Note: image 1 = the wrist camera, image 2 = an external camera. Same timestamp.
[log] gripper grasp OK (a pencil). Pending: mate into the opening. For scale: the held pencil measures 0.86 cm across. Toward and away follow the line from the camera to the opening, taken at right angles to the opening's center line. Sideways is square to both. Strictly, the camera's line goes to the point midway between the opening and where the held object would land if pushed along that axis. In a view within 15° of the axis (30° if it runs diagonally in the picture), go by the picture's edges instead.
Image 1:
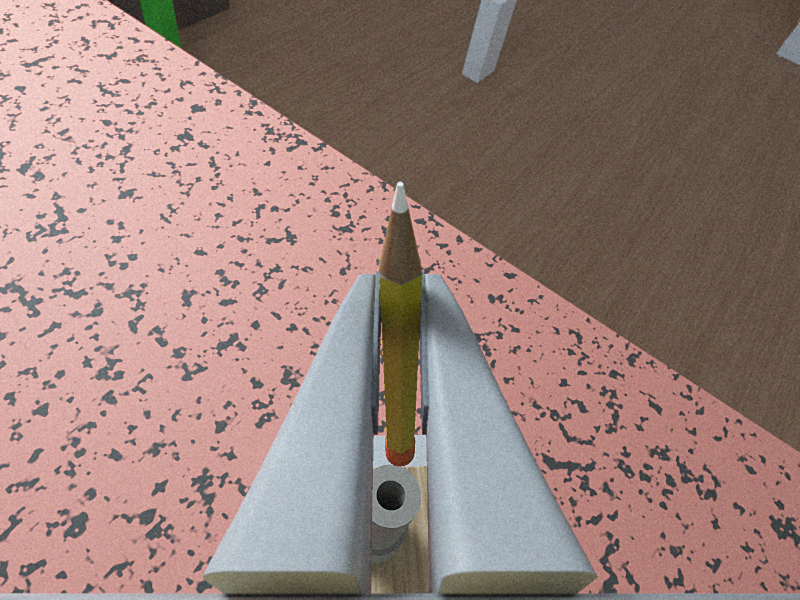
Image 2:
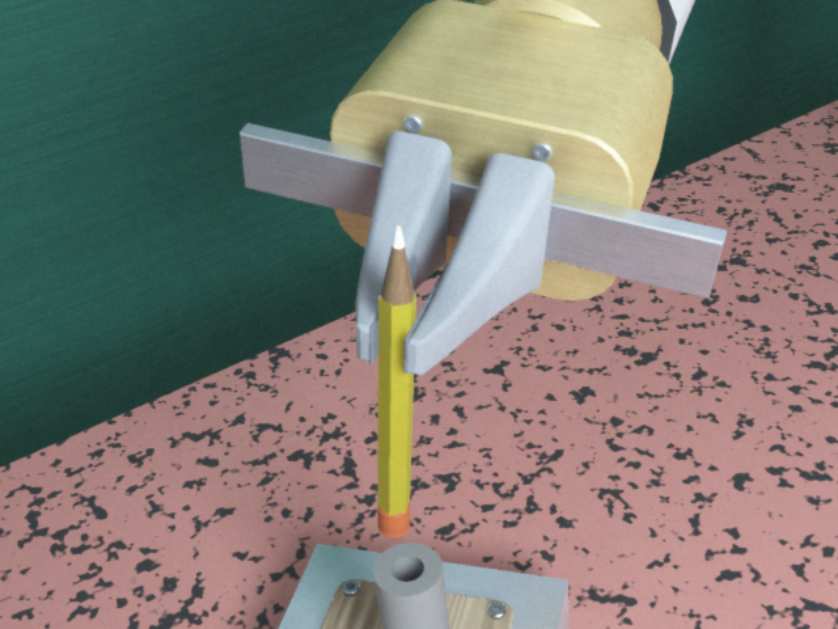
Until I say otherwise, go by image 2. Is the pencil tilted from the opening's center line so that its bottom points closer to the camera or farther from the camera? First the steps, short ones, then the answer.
If it were straight, the pencil would be seen about 44° from end-on
It's seen about 37° from end-on
Its tail end leans 44 - 37 = 7° closer to the camera, so its bottom points farther from the camera
So: farther
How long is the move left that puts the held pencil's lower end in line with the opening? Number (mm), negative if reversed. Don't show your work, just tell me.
-2.2
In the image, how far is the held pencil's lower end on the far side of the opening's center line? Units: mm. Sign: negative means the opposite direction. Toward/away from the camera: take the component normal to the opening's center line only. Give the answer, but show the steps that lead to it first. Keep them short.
Image 2: bottom at (393, 526), opening at (407, 568)
Image 1: bottom at (400, 453), opening at (391, 495)
Let g be the gap along the axis, d the offset away from image 2's camera, and s the offset to the right in image 2
s ≈ -2.2 mm
In image 2 it looks 11.5 mm out along the axis: 0.67 g + 0.74 d = 11.5
In image 1 it looks 11.4 mm out along the axis: 0.29 g - 0.57 d - 0.77 s = 11.4
Solving: g = 23.0 mm, d = -5.3 mm
So: -5.3
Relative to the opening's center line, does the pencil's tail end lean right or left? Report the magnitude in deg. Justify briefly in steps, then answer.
Bottom at (393, 526)
50 mm back along its center line: (395, 396)
If it were straight, that would be at (371, 381)
The difference has a component of 21.4 px right
At about 4.16 px/mm, that's 21.4 / 4.16 = 5.1 mm
Its tail end leans asin(5.1 / 50) = 6° that way, so its bottom points left
So: right, 6°
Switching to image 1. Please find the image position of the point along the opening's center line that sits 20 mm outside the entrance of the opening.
(400, 476)
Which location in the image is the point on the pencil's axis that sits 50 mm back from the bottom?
(400, 363)
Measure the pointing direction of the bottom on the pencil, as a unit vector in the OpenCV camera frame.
[0.00, 0.62, 0.78]
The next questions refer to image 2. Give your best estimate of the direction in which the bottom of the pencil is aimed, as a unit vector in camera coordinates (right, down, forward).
[-0.03, 0.75, 0.66]
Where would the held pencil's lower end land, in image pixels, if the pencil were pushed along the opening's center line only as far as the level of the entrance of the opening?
(402, 584)
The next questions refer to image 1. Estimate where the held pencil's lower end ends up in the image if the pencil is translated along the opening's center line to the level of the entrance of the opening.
(389, 476)
